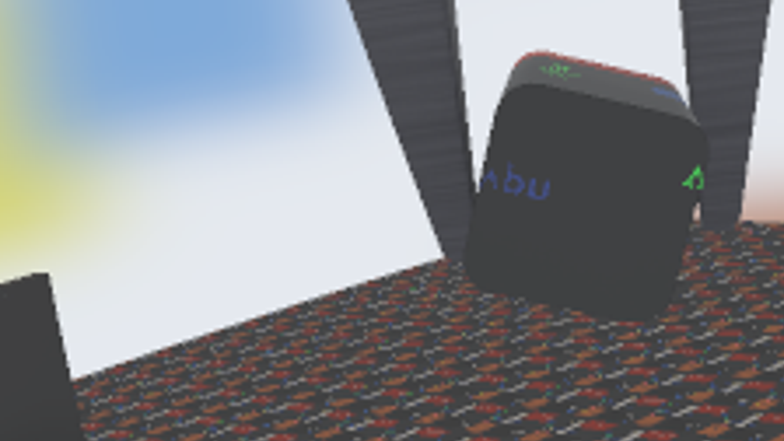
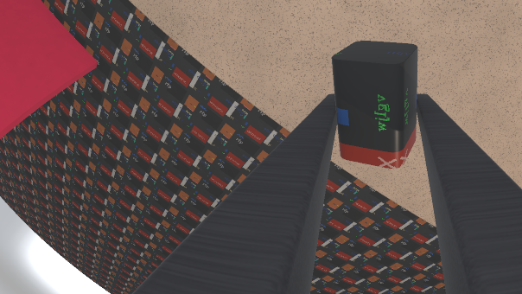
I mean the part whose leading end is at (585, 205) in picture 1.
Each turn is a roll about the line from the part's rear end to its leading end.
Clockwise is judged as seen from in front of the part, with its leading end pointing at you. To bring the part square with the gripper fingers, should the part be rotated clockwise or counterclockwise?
Counterclockwise
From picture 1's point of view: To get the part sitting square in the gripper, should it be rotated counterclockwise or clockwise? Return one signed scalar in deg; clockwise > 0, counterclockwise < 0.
-20
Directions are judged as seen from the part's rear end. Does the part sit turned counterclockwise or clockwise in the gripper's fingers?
Counterclockwise
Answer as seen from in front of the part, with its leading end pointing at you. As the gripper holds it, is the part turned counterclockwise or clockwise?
Clockwise
